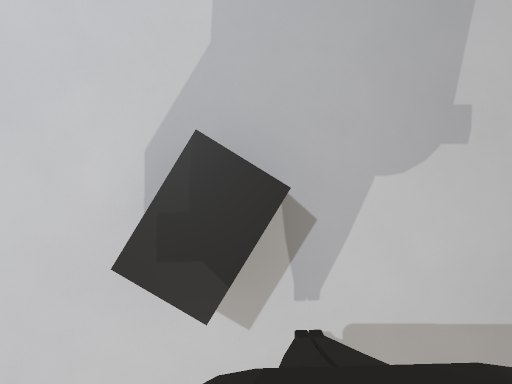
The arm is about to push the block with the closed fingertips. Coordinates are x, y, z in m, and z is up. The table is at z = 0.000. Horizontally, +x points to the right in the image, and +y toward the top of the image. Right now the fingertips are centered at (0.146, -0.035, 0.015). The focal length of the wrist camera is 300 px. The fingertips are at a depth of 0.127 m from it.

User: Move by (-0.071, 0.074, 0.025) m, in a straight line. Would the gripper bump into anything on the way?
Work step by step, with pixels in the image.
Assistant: Path of the gripper's tip: (307, 343) to (108, 165)
Height above the table: 0.015 m to 0.040 m
After 0.034 m, a finger hits the block at (230, 286).
Answer: Yes.
